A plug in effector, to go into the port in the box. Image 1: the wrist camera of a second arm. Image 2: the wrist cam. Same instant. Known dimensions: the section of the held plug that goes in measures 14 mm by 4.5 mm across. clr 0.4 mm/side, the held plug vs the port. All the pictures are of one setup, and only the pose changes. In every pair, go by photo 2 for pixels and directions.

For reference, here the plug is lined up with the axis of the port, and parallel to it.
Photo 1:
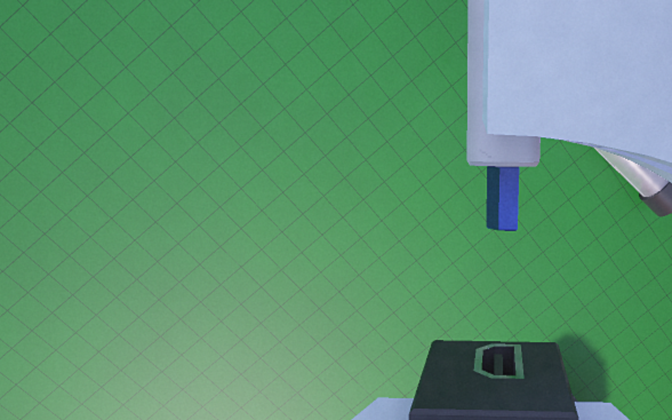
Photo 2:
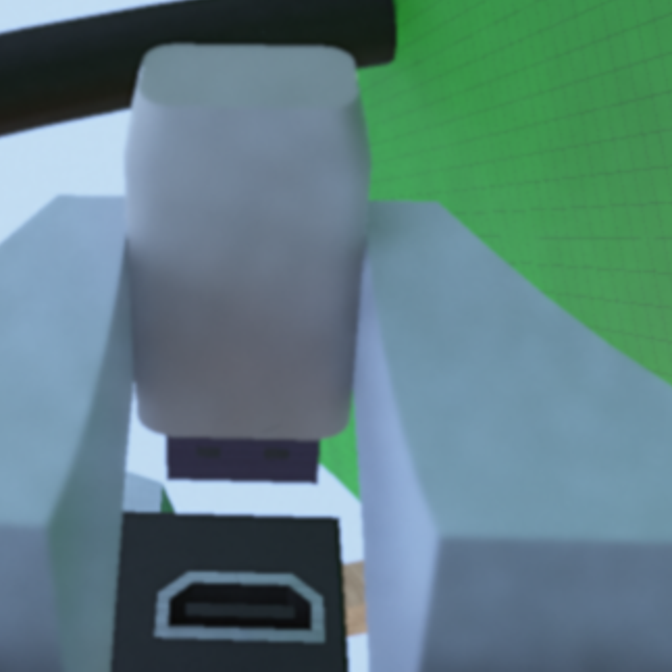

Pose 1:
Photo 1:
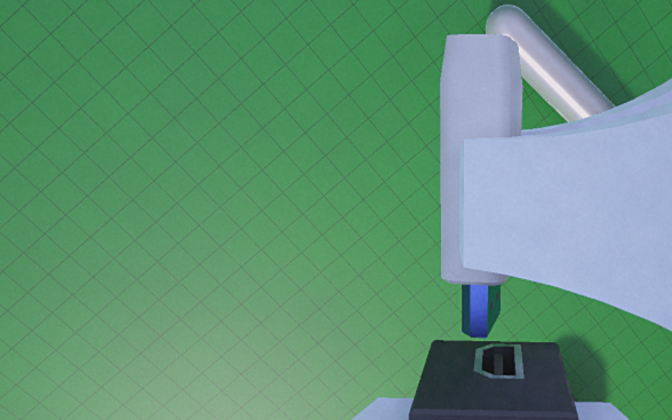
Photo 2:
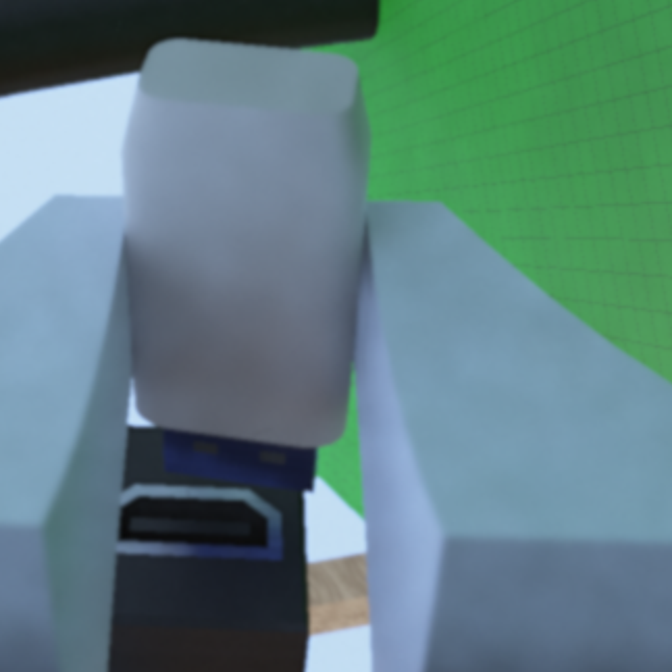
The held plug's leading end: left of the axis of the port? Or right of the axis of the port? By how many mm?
5 mm right
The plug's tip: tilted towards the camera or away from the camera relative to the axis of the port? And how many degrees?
0°
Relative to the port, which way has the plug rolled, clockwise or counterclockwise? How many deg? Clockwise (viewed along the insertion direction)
8° clockwise

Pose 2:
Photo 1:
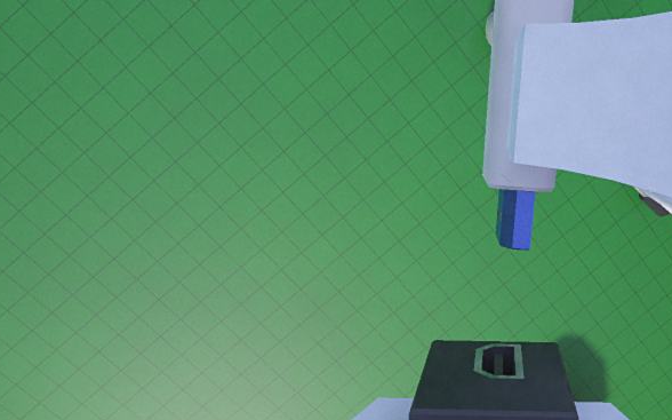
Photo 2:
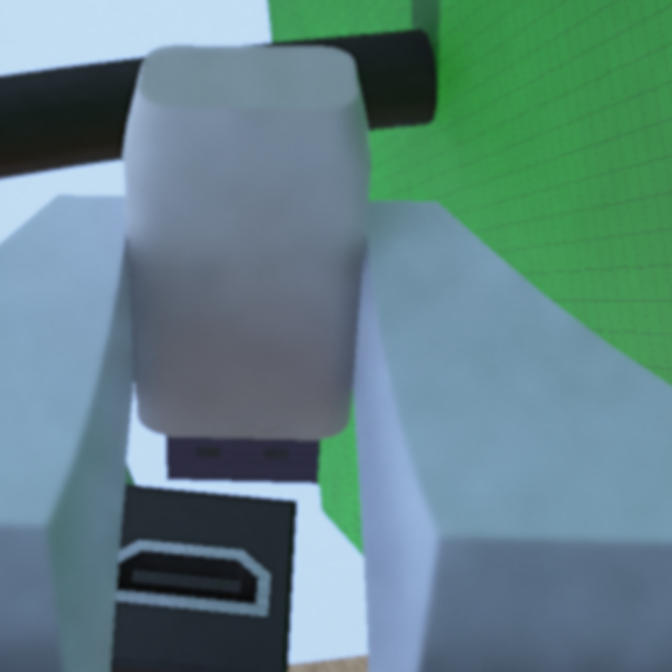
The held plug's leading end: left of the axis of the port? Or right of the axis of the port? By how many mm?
5 mm right
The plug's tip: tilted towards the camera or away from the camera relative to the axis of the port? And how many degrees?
3° away
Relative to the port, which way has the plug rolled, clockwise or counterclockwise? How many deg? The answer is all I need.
4° counterclockwise

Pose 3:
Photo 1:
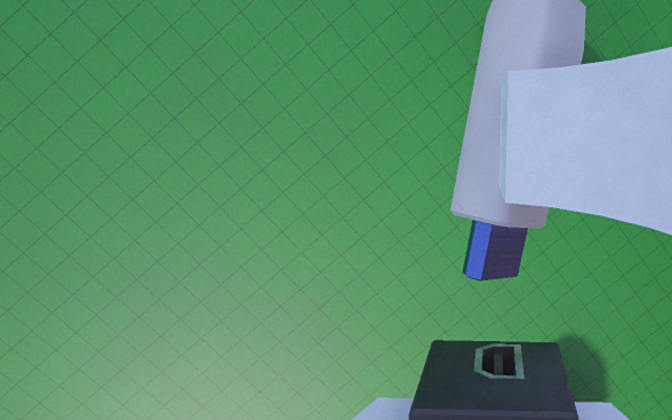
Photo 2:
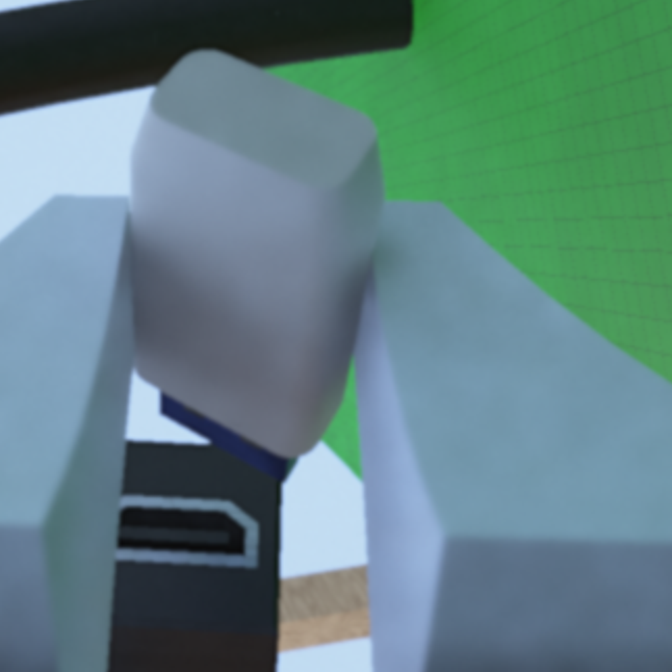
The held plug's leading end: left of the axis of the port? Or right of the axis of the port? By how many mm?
6 mm right
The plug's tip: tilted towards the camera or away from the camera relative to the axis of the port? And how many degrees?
11° away
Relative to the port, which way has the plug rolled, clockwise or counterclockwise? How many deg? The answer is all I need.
27° clockwise

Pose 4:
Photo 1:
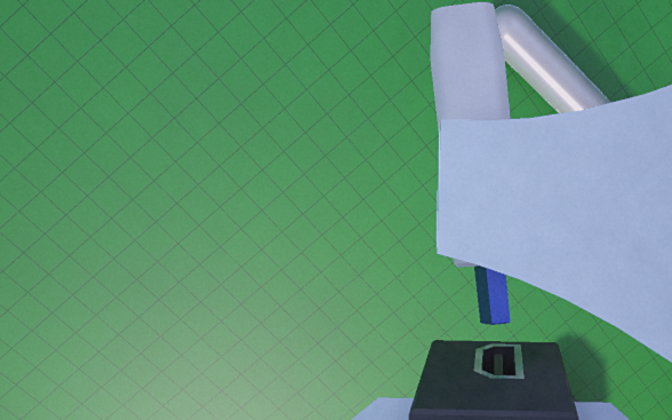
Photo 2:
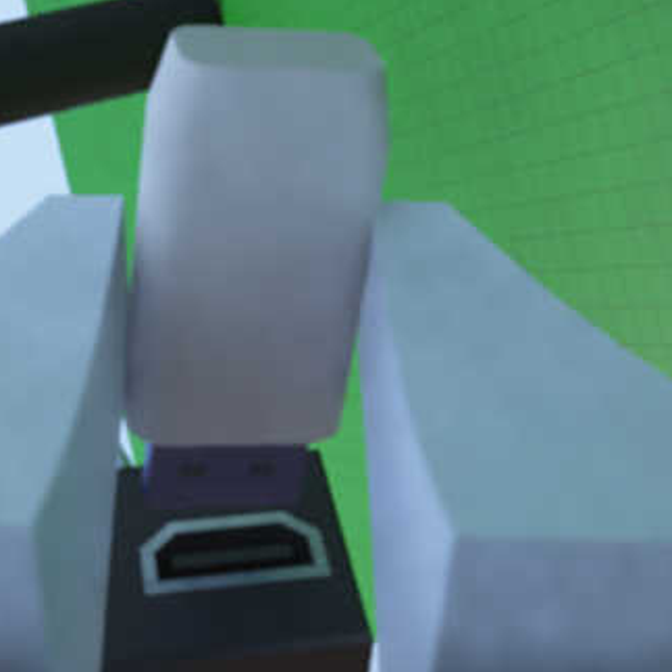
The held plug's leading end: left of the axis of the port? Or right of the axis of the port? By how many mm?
2 mm left
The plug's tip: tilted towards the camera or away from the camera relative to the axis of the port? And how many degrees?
8° towards
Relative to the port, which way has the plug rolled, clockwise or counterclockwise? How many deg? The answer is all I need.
0°
